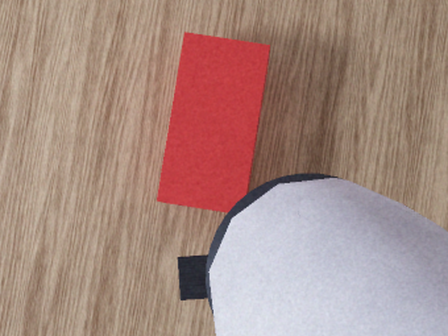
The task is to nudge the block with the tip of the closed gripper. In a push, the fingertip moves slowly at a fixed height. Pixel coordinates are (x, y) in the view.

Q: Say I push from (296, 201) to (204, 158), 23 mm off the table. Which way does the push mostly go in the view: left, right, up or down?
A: left

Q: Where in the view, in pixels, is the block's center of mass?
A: (215, 126)

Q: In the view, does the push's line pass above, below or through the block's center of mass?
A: Below it

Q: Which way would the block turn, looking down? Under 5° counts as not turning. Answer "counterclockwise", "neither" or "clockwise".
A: clockwise
